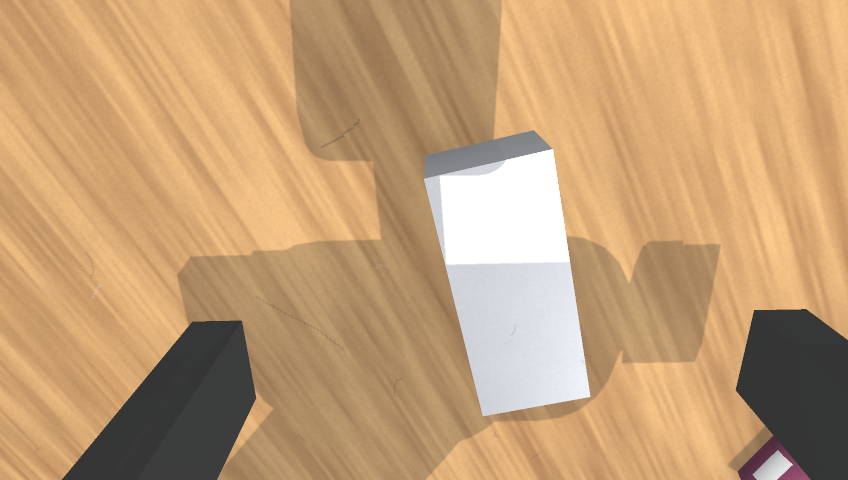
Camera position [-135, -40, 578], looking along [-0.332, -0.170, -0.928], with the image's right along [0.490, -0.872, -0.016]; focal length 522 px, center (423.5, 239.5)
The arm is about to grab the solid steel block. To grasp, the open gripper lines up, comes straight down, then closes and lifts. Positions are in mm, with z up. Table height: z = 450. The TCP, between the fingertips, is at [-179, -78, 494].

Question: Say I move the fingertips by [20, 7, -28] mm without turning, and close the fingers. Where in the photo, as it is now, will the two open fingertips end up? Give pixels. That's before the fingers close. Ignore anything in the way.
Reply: [294, 206] and [710, 196]

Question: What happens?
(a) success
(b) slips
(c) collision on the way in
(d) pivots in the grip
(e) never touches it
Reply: a
